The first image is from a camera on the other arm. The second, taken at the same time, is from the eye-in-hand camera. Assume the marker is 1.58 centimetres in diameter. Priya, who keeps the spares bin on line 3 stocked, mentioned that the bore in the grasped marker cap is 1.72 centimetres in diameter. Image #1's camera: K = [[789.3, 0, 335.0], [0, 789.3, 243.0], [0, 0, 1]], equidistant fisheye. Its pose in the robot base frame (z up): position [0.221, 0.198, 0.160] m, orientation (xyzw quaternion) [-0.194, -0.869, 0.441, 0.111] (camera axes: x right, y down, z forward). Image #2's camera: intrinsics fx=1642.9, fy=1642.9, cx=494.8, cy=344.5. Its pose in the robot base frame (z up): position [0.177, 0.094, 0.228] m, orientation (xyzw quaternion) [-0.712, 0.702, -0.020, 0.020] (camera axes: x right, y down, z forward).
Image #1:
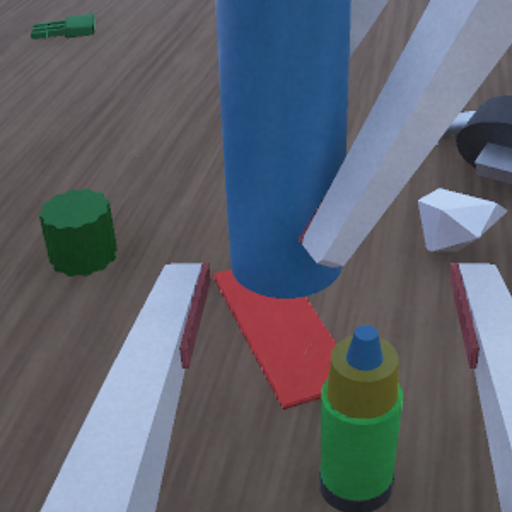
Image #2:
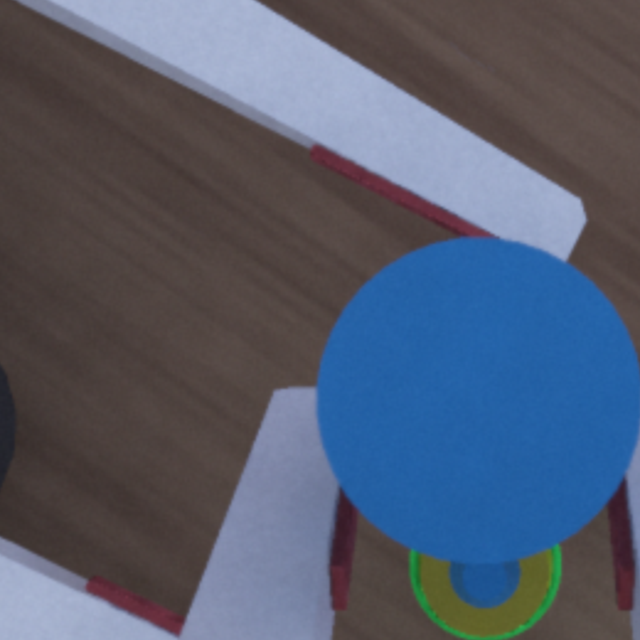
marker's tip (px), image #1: [366, 332]
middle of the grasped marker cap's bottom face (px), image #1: [286, 263]
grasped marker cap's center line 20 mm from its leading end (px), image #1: [285, 166]
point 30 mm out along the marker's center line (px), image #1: [373, 209]
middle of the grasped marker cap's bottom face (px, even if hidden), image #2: [485, 412]
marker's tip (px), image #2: [484, 577]
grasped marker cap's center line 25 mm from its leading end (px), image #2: [483, 408]
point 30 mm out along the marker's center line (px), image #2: [482, 606]
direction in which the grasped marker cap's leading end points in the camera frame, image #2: [0.00, 0.06, 1.00]
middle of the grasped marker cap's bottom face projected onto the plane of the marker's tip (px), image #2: [486, 416]
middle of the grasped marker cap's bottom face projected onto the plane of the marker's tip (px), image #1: [288, 357]
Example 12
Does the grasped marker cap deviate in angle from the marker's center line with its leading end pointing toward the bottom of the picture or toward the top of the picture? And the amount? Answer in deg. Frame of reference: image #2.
0°
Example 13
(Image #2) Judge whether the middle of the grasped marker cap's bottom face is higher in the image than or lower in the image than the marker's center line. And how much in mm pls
17 mm higher
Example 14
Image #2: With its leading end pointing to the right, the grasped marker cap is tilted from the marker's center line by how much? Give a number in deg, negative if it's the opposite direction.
0
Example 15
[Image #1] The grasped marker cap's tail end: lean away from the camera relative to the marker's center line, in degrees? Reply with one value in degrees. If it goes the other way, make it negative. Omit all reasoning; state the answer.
0
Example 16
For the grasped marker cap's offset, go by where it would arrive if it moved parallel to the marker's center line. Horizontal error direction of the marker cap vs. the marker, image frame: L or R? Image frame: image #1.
L
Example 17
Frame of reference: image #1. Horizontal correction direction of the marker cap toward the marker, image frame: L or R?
R
